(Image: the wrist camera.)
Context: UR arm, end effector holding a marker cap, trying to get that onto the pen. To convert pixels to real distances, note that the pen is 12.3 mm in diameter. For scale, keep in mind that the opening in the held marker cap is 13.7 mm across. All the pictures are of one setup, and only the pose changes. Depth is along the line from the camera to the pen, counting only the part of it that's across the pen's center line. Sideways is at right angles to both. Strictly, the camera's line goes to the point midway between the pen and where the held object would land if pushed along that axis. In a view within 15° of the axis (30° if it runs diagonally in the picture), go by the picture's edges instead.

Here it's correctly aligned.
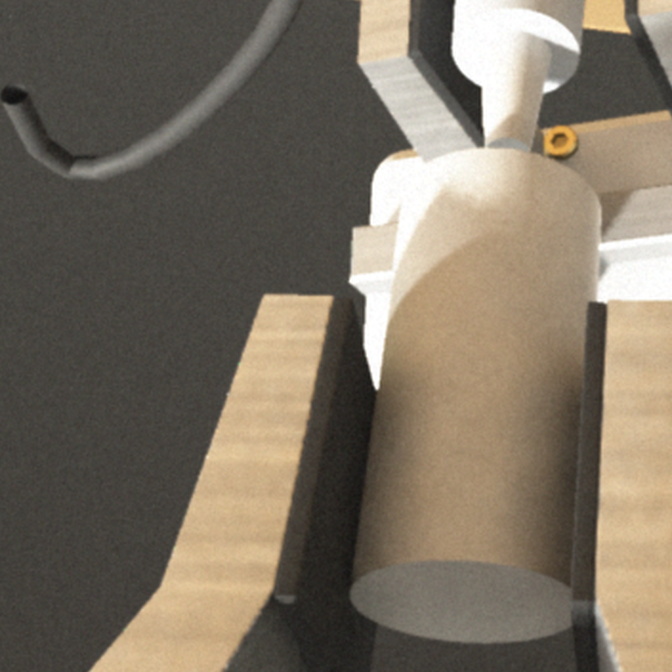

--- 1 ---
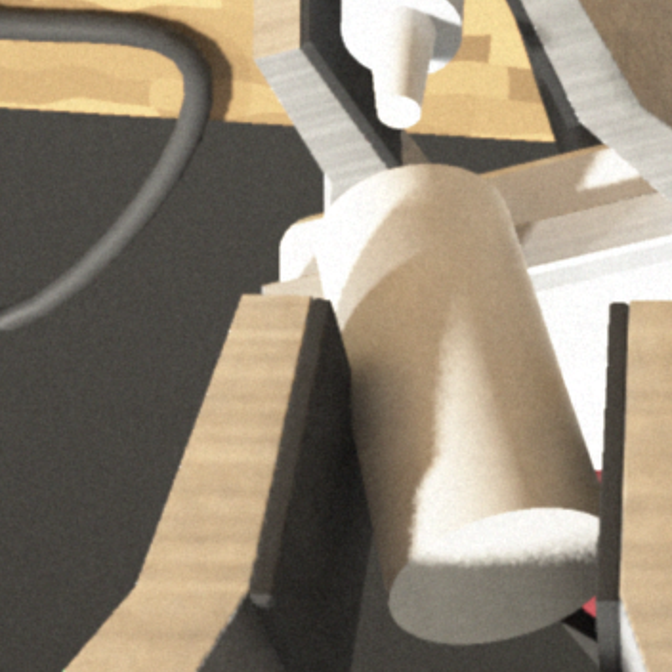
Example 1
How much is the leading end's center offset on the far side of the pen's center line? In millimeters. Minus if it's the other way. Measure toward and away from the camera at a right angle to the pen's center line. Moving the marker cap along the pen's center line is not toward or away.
0.8

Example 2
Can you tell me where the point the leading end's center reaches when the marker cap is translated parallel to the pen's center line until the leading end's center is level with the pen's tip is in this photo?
[417, 120]

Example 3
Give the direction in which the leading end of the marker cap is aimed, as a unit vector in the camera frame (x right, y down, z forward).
[-0.28, -0.72, 0.63]

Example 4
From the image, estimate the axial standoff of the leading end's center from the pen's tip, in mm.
13.7 mm

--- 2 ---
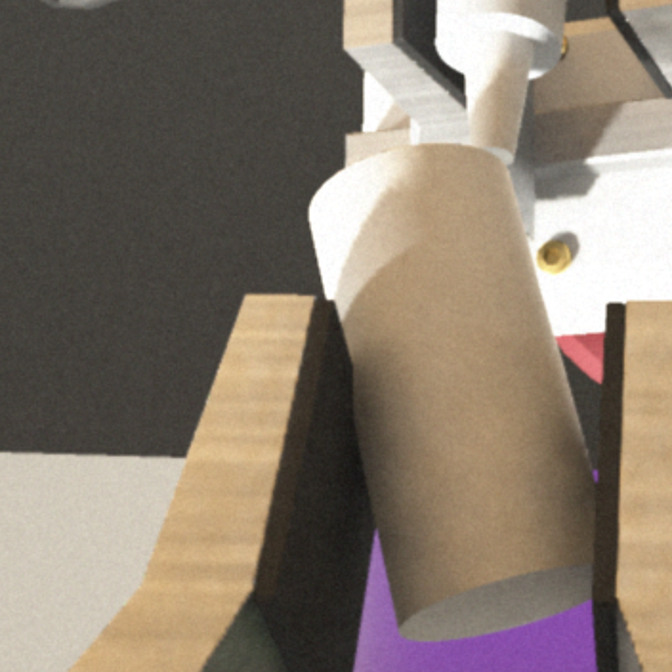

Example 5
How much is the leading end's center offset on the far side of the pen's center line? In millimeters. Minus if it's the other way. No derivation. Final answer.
-5.6

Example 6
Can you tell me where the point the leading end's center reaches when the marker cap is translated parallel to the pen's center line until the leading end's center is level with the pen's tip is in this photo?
[417, 118]

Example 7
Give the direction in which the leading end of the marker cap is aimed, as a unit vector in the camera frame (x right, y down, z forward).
[-0.27, -0.88, 0.38]

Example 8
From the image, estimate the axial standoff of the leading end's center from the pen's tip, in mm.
7.0 mm

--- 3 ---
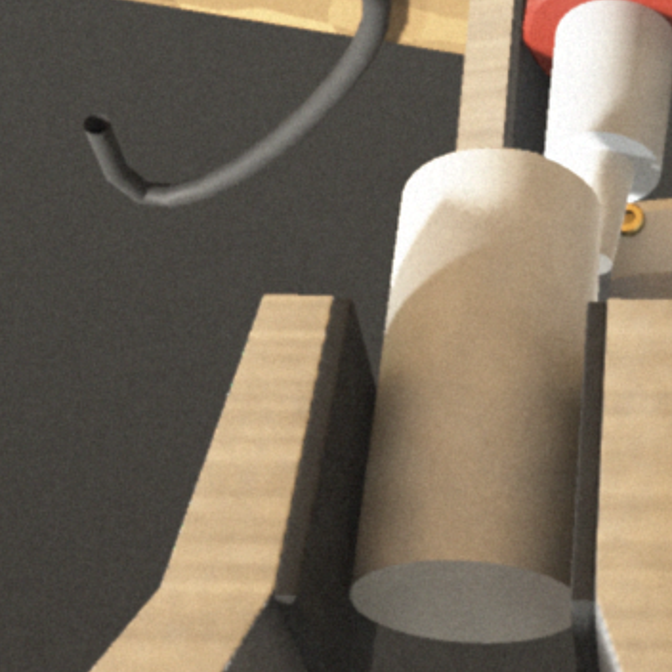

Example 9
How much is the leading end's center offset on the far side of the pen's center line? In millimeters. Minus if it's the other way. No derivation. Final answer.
-12.7

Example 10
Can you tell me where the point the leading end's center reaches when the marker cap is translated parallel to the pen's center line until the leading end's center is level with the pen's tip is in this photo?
[509, 165]

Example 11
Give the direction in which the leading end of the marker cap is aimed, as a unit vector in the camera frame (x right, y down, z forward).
[0.03, -0.85, 0.53]

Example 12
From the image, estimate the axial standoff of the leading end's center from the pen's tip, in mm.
4.3 mm

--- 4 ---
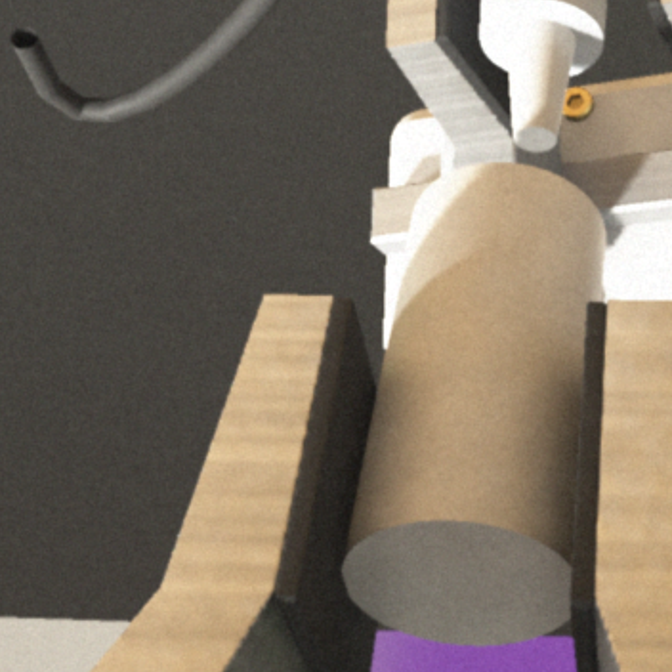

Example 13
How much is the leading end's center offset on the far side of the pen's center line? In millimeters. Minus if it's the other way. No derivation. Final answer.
0.2

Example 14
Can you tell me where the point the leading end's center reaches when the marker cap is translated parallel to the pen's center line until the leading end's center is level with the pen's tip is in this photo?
[516, 139]

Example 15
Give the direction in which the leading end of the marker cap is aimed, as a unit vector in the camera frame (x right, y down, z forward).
[0.04, -0.74, 0.67]

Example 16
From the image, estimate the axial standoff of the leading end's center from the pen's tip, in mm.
9.3 mm

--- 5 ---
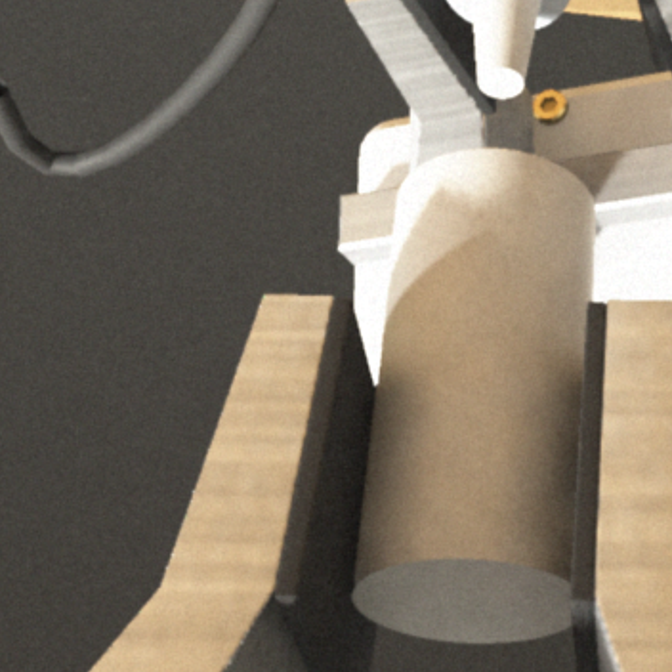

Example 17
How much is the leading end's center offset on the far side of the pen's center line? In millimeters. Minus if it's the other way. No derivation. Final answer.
5.1

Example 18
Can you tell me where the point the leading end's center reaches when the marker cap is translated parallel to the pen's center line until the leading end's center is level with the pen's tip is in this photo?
[502, 123]

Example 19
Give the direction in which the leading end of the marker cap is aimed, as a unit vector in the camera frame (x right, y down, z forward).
[0.01, -0.84, 0.54]

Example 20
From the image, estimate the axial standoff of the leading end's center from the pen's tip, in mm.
8.8 mm

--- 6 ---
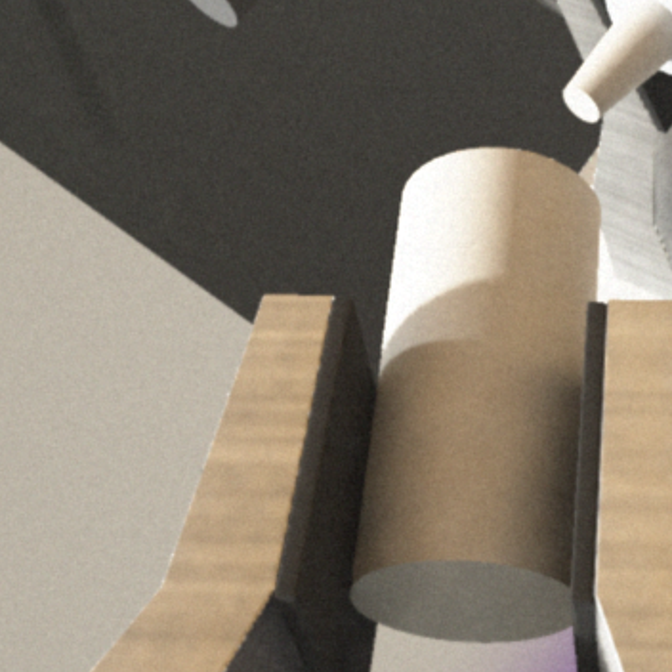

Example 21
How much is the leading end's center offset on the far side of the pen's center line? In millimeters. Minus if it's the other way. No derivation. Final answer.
1.3

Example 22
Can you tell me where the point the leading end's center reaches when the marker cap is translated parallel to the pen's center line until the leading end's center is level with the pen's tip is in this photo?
[585, 119]

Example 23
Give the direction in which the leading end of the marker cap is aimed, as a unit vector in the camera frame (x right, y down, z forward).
[0.03, -0.85, 0.53]

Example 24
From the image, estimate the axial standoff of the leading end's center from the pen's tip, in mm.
11.1 mm

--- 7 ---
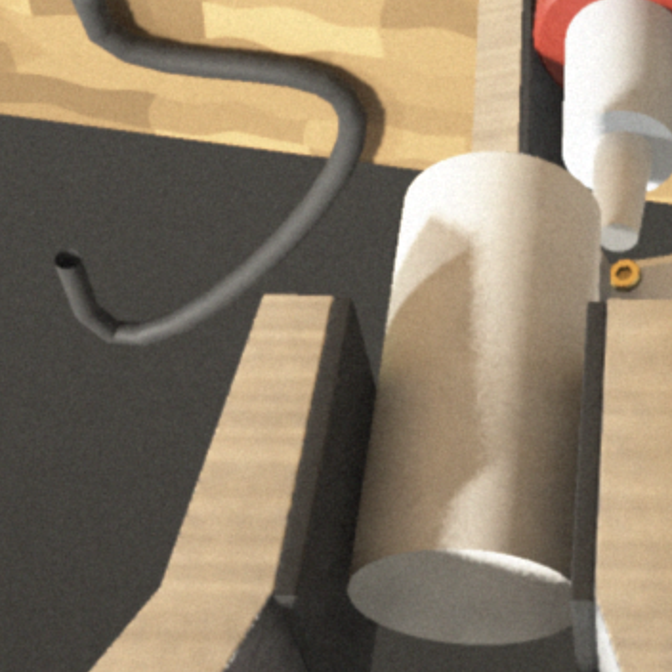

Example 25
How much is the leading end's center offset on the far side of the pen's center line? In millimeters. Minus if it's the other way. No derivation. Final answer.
-9.5

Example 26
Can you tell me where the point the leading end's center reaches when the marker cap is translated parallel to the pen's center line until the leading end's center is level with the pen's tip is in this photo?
[510, 152]

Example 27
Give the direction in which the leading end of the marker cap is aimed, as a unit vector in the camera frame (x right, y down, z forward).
[0.03, -0.82, 0.57]

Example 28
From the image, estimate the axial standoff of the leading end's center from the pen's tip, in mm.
7.2 mm
